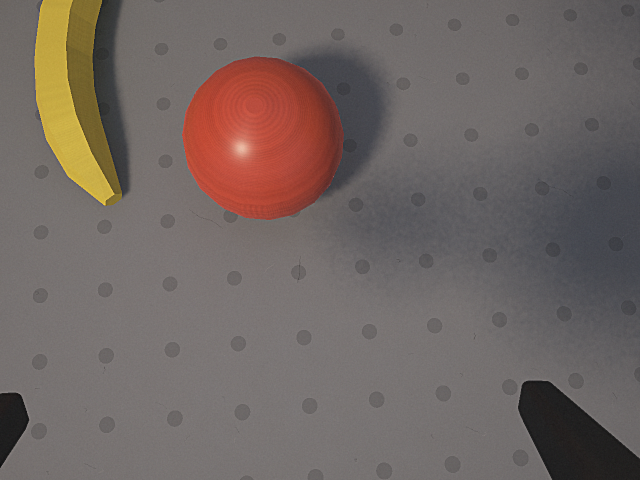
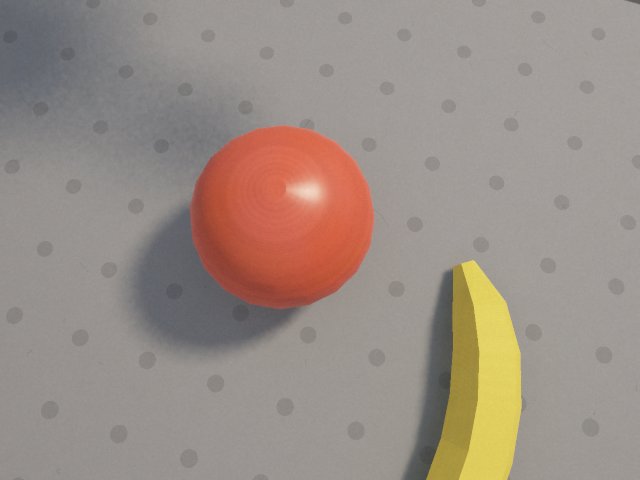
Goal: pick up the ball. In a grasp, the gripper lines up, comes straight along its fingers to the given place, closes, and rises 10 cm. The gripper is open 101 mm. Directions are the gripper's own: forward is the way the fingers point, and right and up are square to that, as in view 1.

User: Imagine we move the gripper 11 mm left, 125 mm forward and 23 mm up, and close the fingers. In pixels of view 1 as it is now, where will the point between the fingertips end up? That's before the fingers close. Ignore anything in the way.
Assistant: [263, 145]

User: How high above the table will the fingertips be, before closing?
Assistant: 39 mm

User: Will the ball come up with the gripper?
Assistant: Yes

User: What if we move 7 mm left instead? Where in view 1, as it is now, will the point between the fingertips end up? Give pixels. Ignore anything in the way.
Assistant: [240, 403]

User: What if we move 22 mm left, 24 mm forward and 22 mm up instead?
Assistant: [179, 254]
